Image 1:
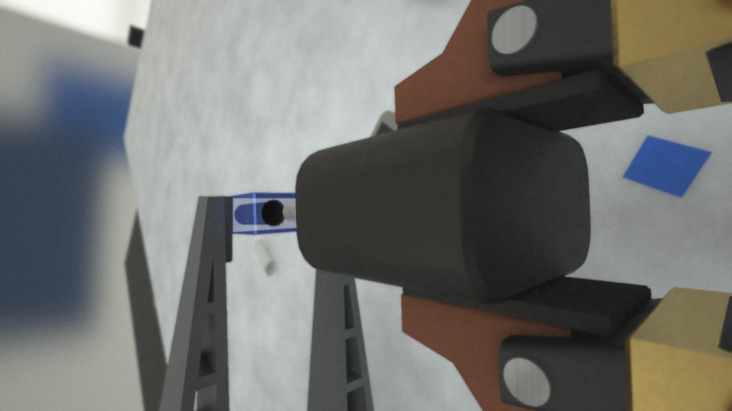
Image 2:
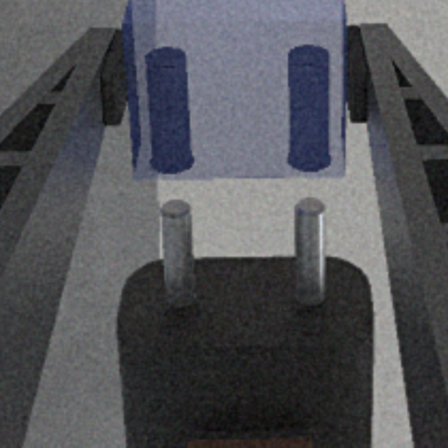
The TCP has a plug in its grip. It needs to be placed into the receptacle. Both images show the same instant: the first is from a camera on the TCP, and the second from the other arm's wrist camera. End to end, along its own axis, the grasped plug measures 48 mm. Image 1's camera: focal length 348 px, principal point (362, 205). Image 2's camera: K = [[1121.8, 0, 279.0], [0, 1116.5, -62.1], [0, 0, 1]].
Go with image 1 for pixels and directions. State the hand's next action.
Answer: It's lined up and straight, so slide it straight in.

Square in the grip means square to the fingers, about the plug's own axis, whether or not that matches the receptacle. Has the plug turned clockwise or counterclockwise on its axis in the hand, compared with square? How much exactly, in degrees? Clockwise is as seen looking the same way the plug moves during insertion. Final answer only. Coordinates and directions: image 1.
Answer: 0 deg

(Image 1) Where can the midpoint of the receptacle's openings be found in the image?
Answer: (308, 211)

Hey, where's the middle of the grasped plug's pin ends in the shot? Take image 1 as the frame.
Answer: (326, 210)

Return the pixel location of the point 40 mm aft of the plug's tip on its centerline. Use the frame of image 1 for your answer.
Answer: (488, 205)

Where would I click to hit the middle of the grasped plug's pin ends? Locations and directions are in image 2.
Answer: (242, 205)

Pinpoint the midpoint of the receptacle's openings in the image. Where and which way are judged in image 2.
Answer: (240, 160)

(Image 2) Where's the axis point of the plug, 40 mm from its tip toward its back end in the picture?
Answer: (249, 420)

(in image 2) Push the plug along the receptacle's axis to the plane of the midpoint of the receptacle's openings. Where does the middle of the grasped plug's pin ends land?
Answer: (241, 159)

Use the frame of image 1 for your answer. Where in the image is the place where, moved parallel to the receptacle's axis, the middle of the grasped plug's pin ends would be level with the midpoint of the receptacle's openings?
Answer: (308, 211)
